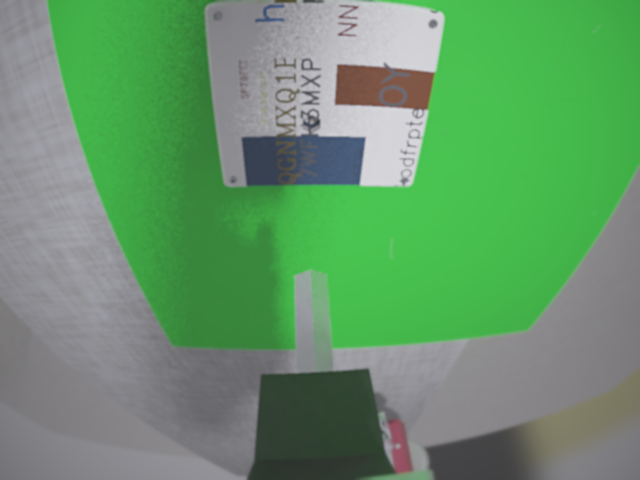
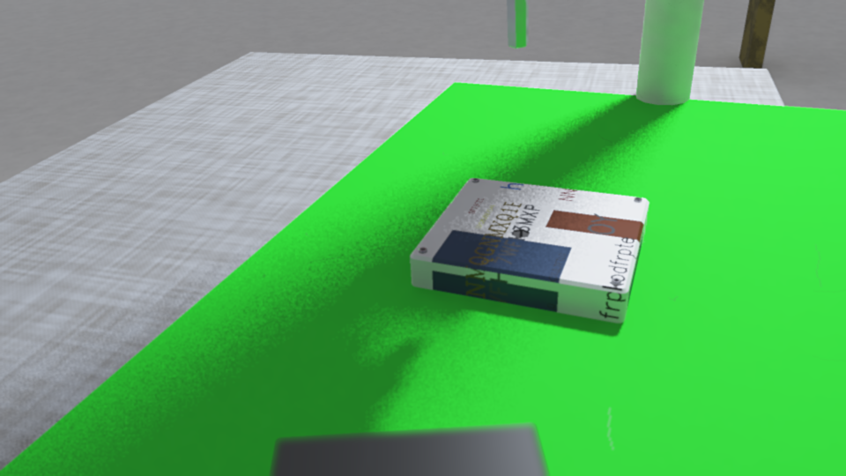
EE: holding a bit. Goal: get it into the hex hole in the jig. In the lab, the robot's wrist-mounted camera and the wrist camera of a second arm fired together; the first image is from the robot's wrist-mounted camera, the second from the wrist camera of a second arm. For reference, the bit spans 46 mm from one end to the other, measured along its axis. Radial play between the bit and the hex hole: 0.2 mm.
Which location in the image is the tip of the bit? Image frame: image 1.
[310, 277]

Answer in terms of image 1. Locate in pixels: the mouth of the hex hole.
[311, 124]

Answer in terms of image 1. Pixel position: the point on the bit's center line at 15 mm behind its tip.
[313, 334]

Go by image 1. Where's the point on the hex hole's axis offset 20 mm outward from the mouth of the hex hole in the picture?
[313, 144]

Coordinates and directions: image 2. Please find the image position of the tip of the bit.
[518, 44]

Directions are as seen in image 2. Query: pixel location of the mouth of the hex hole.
[520, 233]

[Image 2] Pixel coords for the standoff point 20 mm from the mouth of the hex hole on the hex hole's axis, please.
[521, 196]

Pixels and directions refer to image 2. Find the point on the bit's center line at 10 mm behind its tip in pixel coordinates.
[517, 21]

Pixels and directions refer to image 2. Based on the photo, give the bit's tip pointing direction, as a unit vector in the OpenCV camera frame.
[0.11, 0.77, 0.63]

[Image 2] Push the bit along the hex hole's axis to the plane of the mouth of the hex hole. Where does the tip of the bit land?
[513, 232]

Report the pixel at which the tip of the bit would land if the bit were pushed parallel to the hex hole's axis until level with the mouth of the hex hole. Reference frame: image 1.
[304, 123]

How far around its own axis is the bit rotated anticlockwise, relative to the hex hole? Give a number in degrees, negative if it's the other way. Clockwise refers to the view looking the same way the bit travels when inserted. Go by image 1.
3.0

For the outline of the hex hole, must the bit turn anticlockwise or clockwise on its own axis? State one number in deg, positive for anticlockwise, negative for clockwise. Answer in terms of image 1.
-3.0

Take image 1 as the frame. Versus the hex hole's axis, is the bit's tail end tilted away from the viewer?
Yes

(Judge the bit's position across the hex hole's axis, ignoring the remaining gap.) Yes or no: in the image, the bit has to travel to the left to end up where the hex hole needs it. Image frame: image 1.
No

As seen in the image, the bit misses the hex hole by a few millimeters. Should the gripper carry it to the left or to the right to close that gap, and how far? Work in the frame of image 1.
To the right, 3.4 mm

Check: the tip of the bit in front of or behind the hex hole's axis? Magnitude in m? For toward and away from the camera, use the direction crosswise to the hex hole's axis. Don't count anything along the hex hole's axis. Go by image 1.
0.0005 m in front

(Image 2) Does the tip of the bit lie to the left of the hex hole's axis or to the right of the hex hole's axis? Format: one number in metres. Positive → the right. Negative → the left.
-0.0033

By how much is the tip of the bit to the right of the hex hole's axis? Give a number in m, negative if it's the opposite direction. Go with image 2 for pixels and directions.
-0.0033

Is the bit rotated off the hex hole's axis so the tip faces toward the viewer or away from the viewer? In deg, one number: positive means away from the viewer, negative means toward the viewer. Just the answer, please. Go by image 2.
10.1
